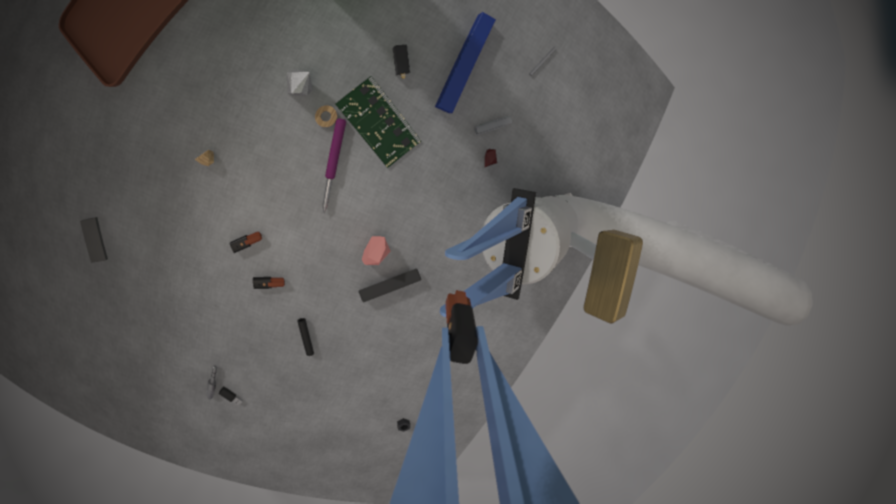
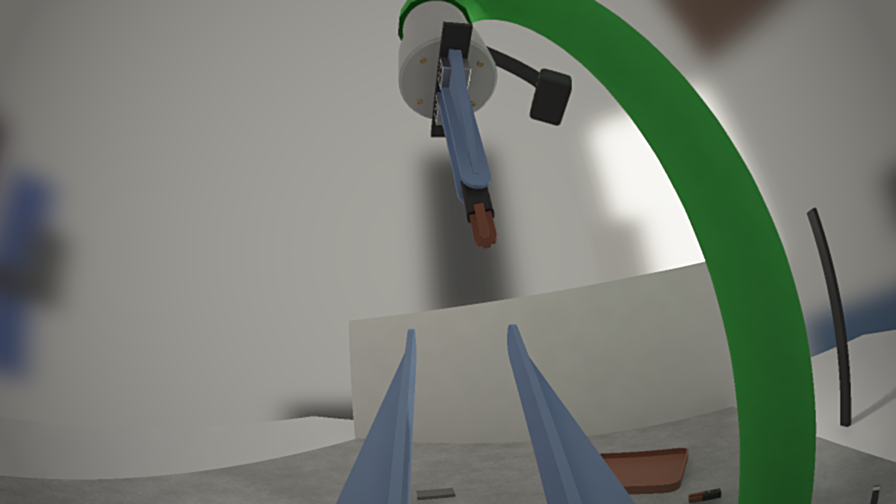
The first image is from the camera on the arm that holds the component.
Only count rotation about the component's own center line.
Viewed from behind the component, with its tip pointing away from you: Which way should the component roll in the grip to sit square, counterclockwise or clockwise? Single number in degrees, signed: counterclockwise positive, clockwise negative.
16.1
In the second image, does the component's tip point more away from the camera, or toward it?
Toward
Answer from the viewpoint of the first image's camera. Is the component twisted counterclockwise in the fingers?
No
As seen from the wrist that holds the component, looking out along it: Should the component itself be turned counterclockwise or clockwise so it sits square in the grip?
Counterclockwise
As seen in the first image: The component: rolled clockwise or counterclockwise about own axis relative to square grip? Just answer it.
Clockwise
